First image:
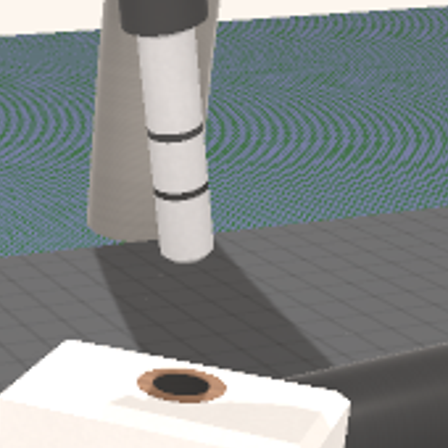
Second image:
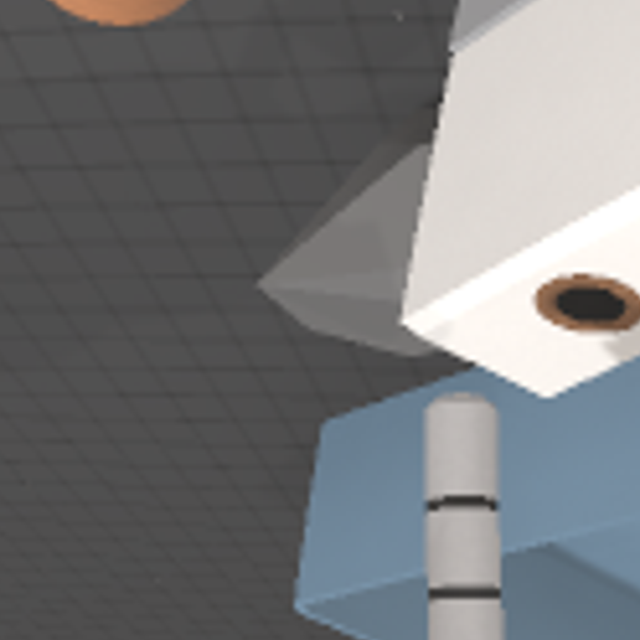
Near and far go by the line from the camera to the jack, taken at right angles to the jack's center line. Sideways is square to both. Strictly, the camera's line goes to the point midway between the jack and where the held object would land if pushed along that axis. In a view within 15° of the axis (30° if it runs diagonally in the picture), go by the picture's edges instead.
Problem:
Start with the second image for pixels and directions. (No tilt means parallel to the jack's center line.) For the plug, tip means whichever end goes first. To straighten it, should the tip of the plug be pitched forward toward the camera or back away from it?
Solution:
The tip should be pitched back away from the camera.

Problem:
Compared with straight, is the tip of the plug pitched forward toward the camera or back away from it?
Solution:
The tip is pitched forward toward the camera.

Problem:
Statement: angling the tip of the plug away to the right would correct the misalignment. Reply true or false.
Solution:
true

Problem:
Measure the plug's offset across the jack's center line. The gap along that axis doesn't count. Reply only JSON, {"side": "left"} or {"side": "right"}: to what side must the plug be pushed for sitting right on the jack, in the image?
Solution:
{"side": "right"}

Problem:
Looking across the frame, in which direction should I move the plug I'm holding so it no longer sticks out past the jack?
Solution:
To the right.

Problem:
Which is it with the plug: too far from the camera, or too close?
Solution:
Too close to the camera, 3 mm.
